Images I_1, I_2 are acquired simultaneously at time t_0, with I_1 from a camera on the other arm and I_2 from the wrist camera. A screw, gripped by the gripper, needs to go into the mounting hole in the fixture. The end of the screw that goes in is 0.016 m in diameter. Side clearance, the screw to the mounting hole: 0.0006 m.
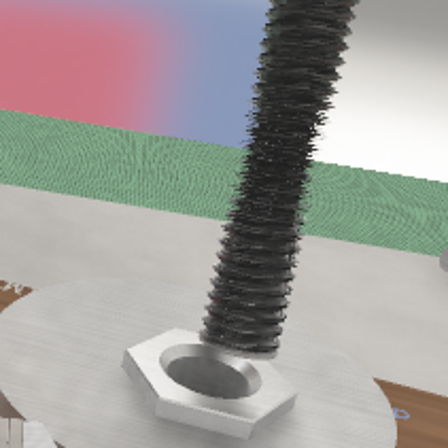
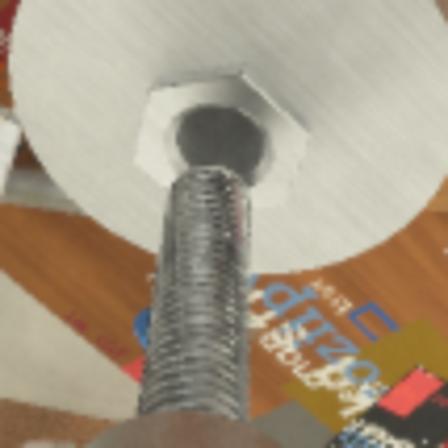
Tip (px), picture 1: (237, 347)
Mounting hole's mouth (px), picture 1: (210, 369)
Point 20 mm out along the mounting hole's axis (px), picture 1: (232, 282)
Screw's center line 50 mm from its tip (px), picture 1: (293, 90)
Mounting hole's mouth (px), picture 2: (218, 149)
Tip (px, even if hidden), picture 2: (208, 199)
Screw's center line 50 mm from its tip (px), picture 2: (196, 359)
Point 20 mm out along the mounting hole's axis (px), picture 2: (198, 215)
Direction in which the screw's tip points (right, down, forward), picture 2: [0.00, -0.51, 0.86]
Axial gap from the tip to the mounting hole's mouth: 8.5 mm
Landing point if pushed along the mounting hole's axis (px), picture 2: (216, 172)
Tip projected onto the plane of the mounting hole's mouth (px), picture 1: (227, 384)
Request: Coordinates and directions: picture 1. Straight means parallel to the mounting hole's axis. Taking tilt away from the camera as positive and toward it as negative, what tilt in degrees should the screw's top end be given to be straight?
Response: -13°
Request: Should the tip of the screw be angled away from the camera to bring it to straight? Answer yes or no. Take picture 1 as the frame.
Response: yes
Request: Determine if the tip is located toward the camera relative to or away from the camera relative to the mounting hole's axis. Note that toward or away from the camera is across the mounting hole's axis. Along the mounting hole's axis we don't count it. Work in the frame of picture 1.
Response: Toward
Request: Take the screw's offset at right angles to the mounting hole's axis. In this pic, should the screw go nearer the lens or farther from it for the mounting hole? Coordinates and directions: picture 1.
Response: Farther
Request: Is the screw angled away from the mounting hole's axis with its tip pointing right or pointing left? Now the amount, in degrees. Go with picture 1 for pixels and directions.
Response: Right, 2°
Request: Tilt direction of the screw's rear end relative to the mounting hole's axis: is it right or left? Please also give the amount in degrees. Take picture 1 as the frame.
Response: Left, 2°
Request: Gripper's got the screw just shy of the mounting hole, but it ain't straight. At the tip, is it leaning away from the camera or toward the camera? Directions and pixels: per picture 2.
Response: Away
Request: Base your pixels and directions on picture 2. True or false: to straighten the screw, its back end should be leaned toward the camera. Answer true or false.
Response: false
